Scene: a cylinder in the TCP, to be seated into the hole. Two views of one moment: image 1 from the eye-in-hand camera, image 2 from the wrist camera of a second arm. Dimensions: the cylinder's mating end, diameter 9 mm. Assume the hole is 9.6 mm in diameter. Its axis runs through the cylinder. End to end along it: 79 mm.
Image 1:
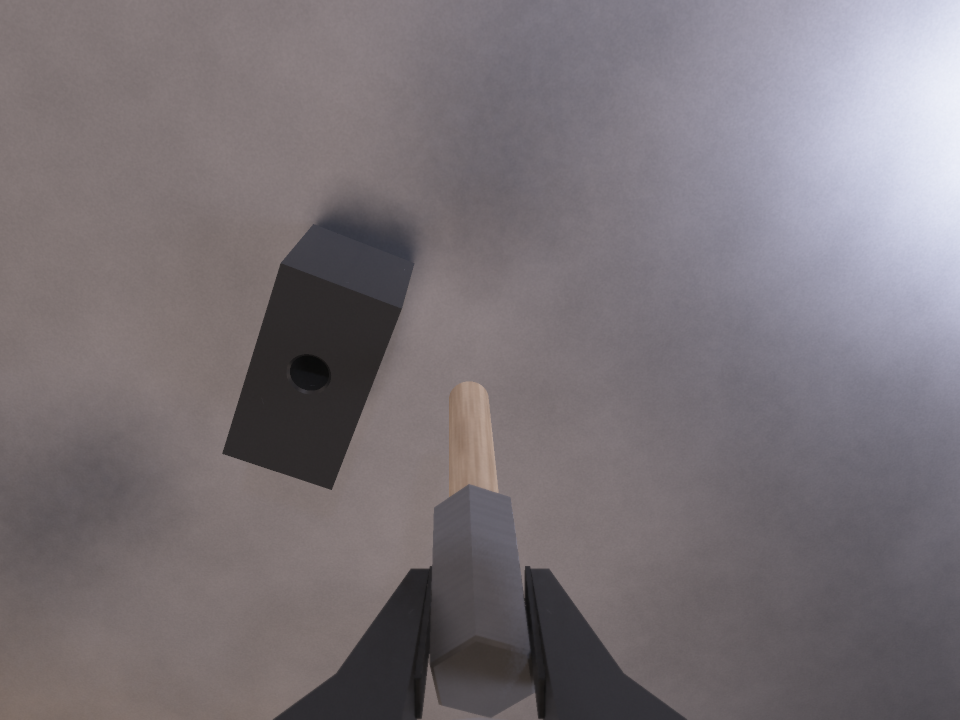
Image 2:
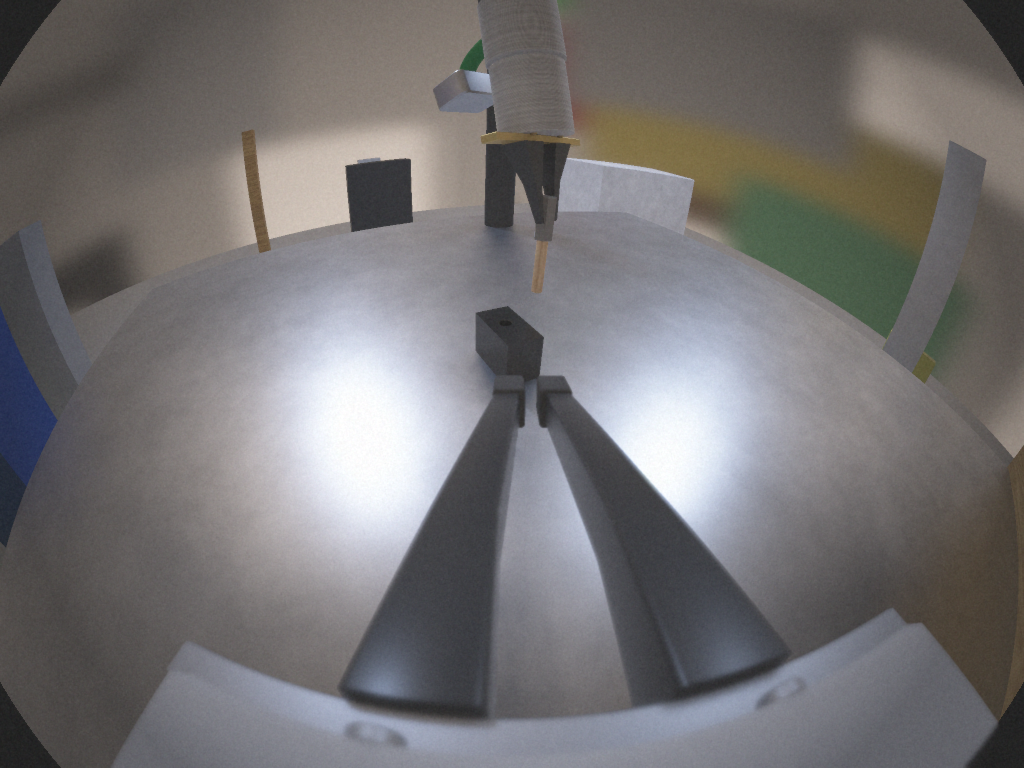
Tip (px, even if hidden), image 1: [468, 398]
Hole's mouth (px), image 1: [308, 374]
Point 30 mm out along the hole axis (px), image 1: [278, 436]
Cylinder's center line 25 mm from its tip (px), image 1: [471, 457]
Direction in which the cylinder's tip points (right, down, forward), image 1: [-0.04, -0.42, 0.91]
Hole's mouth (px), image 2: [505, 322]
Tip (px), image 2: [536, 291]
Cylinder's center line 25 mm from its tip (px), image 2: [540, 262]
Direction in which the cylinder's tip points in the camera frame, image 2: [-0.08, 0.80, 0.60]
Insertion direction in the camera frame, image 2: [-0.05, 0.79, 0.62]
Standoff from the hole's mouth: 13.7 mm
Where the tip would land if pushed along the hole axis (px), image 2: [535, 306]
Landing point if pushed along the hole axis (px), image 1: [469, 372]
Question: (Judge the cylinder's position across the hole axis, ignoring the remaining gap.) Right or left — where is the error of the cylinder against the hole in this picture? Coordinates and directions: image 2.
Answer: Right
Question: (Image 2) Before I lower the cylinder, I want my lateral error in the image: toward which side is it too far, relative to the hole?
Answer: The right.
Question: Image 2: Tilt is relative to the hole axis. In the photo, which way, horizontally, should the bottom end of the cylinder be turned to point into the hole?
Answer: Right
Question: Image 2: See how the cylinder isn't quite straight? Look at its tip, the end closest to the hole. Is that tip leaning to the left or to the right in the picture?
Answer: Left
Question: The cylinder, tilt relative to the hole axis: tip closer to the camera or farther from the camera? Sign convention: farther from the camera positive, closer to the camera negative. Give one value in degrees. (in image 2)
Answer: -1
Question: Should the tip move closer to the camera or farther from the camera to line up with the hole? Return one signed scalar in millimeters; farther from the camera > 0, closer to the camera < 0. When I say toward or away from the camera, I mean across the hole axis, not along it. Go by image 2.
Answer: -32.1
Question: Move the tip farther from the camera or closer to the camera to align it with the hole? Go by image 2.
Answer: Closer
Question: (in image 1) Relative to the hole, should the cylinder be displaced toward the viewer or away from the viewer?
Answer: Away from the viewer
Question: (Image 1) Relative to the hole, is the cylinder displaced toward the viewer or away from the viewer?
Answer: Toward the viewer
